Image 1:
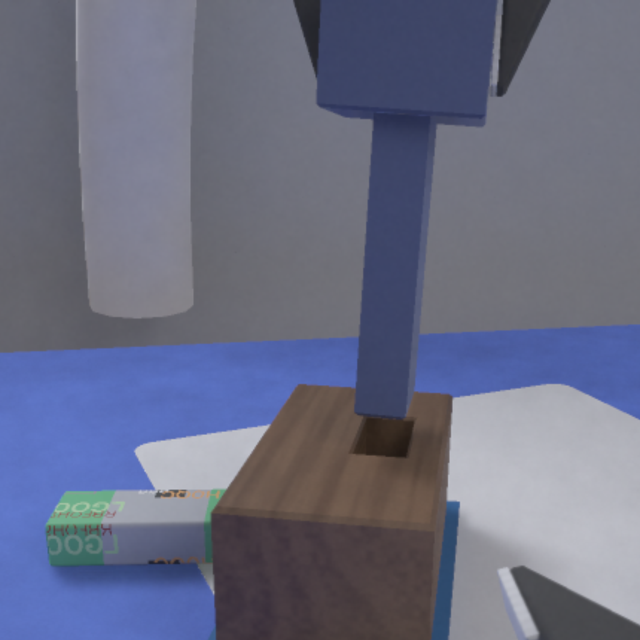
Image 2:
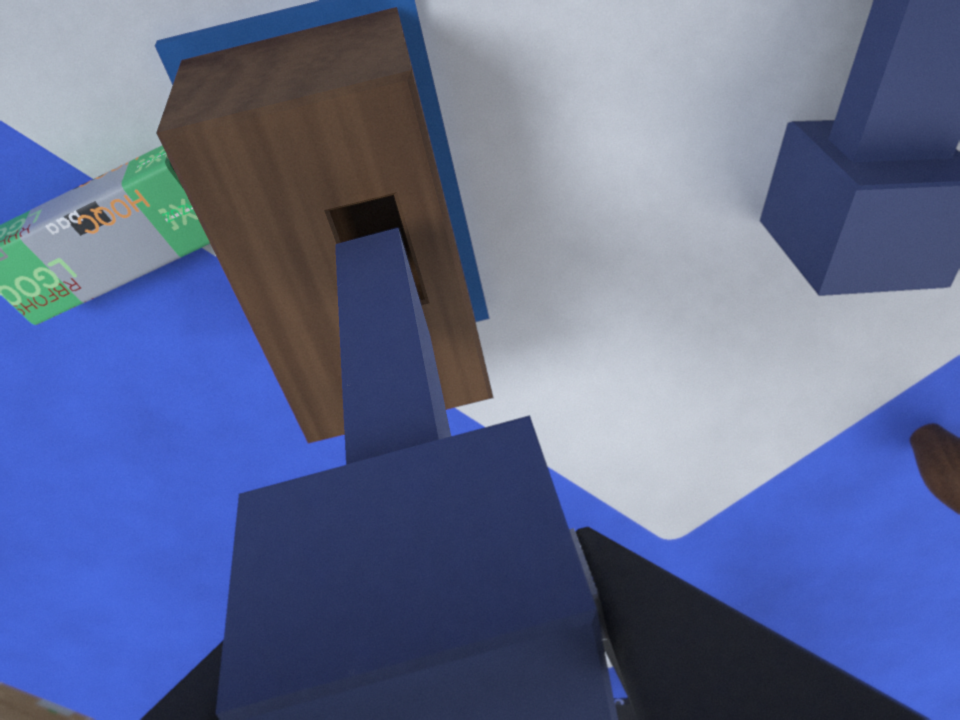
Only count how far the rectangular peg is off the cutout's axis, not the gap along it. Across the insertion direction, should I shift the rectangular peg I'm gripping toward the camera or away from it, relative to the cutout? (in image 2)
I should shift it toward the camera.
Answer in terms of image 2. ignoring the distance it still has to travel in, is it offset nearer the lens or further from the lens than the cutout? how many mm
further from the lens, 2 mm
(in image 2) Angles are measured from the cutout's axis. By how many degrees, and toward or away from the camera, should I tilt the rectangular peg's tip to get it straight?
5 degrees, toward the camera.
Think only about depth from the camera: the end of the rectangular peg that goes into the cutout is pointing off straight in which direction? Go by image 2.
Away from the camera
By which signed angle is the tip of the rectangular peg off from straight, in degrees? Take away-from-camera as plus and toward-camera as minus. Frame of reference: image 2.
+5°
